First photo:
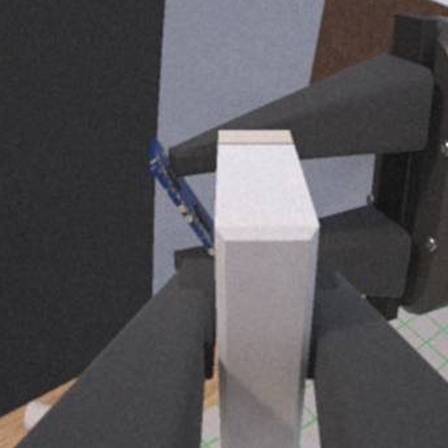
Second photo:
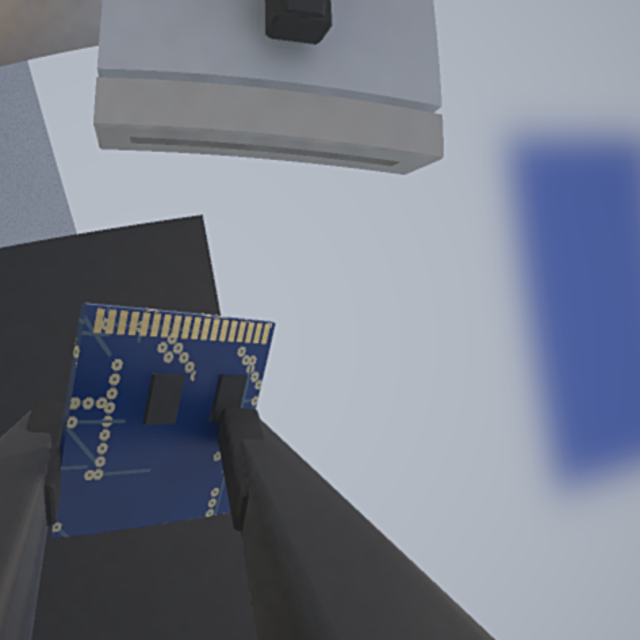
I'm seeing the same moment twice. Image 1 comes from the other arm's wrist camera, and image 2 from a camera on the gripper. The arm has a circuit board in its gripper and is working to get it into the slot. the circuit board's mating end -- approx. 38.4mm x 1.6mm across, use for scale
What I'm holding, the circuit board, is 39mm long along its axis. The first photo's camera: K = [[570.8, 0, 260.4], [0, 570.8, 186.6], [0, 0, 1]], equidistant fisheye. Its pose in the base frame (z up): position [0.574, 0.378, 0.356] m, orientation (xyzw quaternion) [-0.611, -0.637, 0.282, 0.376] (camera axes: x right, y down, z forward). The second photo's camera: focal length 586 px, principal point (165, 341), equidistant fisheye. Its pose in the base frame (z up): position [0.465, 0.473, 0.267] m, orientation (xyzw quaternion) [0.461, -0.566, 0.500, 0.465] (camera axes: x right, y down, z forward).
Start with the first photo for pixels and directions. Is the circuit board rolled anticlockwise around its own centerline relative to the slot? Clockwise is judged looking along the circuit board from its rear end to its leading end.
no
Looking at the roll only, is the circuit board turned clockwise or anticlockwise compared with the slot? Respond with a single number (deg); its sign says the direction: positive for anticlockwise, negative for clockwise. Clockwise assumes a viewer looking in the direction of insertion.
-32
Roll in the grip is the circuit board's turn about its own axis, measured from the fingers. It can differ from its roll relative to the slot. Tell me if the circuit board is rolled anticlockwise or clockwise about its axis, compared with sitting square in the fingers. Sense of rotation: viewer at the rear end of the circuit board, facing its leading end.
clockwise
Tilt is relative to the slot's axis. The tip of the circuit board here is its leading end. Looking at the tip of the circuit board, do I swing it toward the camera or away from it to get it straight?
Away
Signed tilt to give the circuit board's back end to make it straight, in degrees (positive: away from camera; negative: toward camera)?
-8°
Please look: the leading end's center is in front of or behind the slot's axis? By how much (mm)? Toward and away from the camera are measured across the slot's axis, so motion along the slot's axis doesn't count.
behind, 9.8 mm
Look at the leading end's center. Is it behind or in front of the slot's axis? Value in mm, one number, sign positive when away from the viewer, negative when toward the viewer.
9.8
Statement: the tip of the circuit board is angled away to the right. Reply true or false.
true
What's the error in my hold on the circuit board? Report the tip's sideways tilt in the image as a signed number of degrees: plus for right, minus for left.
7°
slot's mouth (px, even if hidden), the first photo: (252, 246)
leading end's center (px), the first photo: (196, 229)
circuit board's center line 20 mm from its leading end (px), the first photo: (191, 205)
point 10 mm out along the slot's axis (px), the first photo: (250, 223)
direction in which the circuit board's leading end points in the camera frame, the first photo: [0.18, 0.27, -0.95]
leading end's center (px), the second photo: (190, 313)
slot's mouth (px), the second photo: (269, 149)
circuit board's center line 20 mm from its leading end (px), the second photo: (166, 428)
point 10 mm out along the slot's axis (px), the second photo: (268, 216)
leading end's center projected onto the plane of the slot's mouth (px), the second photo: (196, 163)
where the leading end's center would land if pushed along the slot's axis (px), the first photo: (191, 284)
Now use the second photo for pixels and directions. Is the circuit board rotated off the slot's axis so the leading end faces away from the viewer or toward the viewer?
toward
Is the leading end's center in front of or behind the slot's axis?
behind
